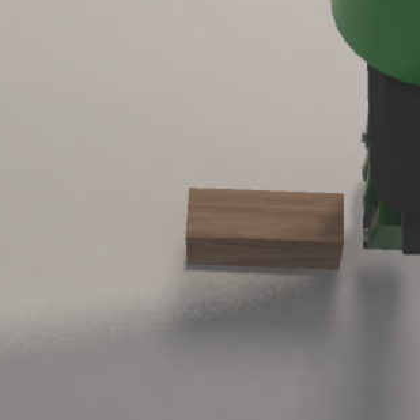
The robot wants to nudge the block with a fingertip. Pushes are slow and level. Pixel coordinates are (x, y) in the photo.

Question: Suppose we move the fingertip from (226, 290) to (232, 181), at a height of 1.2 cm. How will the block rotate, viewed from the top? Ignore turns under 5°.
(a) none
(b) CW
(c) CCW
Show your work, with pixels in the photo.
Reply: In the photo, it goes mostly up.
The center of mass is at (264, 229).
The push's line passes left of the center of mass.
Pushing up, left of the center of mass, turns it clockwise.
Answer: b
